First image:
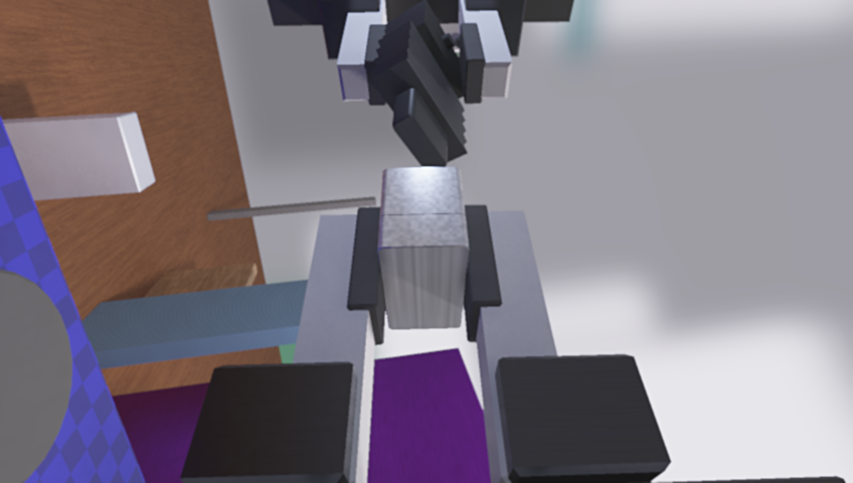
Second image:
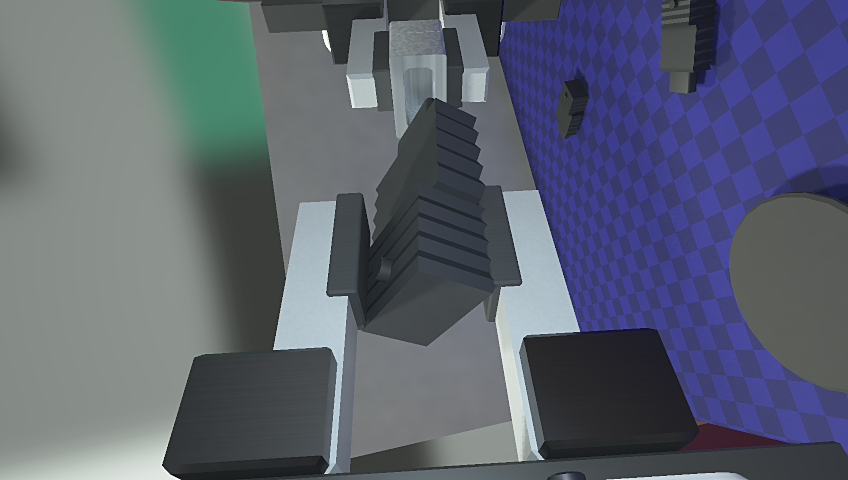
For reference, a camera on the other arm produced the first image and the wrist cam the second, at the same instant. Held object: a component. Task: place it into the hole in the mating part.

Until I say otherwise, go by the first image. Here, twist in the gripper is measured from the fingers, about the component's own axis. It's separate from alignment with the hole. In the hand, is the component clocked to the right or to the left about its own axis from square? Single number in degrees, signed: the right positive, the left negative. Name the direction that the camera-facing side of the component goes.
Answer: -31
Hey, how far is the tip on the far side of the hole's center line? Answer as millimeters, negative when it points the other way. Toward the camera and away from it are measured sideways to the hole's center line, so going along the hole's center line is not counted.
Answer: -5
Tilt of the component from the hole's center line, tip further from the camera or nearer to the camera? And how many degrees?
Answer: 1° nearer
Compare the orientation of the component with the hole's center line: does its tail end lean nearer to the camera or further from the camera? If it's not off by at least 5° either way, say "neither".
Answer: neither
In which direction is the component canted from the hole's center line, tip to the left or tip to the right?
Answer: Left
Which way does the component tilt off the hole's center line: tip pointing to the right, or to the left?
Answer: Left
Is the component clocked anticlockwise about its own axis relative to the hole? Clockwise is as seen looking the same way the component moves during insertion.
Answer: No
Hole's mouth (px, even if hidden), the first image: [422, 215]
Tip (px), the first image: [420, 147]
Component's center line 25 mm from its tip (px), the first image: [422, 99]
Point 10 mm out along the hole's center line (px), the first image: [422, 189]
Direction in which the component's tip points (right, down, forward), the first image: [-0.01, 0.74, -0.67]
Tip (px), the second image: [422, 125]
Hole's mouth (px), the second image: [419, 99]
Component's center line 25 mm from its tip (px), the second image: [422, 184]
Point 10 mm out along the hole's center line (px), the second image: [420, 117]
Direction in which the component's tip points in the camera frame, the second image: [-0.01, -0.78, 0.63]
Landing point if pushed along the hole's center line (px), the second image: [419, 85]
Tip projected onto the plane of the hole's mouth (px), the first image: [422, 200]
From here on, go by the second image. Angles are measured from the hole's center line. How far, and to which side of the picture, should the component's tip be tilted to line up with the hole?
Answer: 2° to the left
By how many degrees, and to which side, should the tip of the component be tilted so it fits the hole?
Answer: 2° to the left
